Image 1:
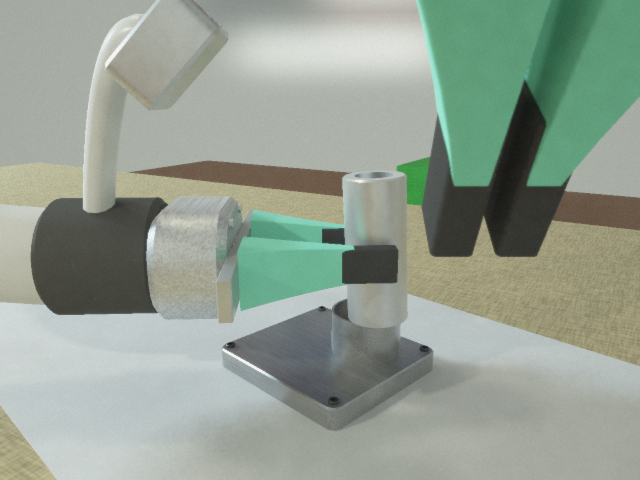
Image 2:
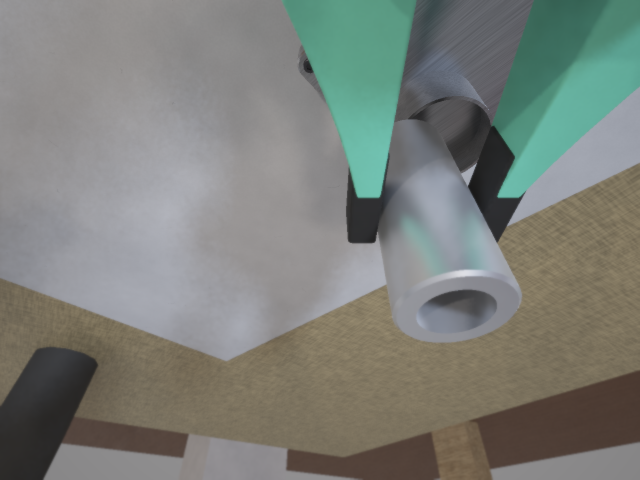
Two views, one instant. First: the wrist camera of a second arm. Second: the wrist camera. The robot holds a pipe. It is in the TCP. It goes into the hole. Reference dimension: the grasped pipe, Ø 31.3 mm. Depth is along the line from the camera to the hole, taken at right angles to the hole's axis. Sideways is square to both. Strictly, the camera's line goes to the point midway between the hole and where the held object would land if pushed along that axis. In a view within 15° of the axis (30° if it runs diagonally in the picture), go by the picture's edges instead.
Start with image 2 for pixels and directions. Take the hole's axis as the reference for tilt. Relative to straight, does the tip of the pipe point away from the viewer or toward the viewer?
away
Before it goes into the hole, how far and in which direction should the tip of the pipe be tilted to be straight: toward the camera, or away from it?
2° toward the camera
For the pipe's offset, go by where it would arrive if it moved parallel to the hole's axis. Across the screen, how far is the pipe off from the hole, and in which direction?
15.7 mm to the left
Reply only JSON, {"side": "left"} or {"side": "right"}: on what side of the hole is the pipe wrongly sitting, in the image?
{"side": "left"}
